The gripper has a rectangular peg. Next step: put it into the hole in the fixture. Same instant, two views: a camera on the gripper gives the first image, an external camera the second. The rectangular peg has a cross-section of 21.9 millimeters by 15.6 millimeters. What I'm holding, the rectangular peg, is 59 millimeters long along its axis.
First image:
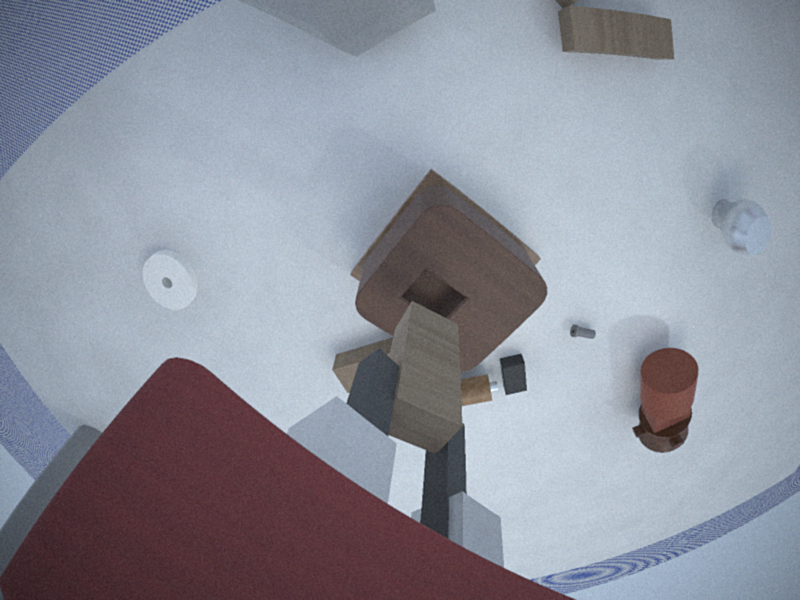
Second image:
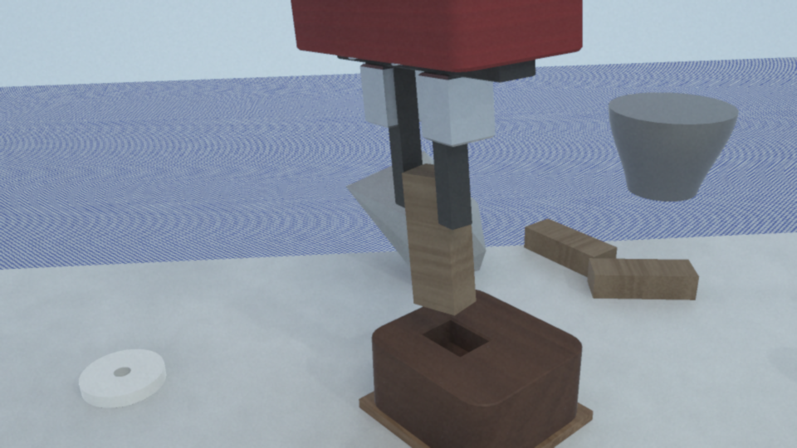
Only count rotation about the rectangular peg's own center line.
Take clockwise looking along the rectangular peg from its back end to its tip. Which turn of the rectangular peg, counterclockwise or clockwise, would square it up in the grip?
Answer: Clockwise
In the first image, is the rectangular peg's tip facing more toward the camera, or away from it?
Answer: Away
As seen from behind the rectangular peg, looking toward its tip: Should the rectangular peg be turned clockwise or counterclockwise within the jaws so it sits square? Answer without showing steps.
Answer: Clockwise
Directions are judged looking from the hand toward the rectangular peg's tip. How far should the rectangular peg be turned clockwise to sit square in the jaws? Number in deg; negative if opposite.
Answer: +20
